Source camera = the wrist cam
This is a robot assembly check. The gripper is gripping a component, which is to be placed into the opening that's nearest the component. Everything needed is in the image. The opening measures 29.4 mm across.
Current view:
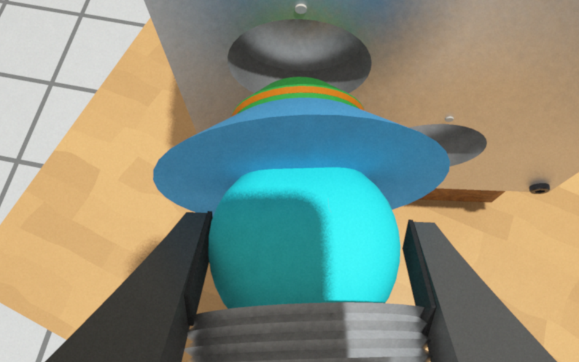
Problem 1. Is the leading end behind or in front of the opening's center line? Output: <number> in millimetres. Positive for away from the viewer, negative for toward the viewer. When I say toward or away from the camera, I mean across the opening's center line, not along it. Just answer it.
7.4

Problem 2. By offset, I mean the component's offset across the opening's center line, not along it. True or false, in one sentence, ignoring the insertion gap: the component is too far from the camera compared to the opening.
True, it is too far from the camera.

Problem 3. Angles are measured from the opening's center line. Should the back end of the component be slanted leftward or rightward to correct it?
It should be slanted leftward.

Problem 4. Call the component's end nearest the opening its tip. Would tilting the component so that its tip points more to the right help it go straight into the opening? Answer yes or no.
yes

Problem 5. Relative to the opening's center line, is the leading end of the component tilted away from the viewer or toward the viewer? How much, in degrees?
0°

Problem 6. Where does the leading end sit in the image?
[297, 98]

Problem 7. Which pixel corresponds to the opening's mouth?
[299, 67]

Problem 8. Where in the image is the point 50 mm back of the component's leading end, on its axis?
[307, 340]

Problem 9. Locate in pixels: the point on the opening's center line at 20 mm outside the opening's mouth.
[295, 156]

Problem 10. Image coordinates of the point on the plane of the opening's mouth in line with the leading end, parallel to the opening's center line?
[297, 86]
